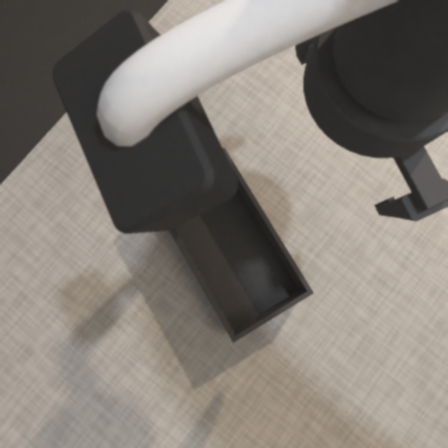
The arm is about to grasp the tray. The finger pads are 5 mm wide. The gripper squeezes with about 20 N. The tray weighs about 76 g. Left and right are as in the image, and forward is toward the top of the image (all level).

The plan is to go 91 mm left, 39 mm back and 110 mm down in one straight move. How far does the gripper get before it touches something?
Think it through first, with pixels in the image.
Path of the gripper's tip: [339, 132] to [209, 215]
Height above the table: 102 mm to -8 mm
After 133 mm, a finger hits the tray at [244, 261].
Answer: About 133 mm
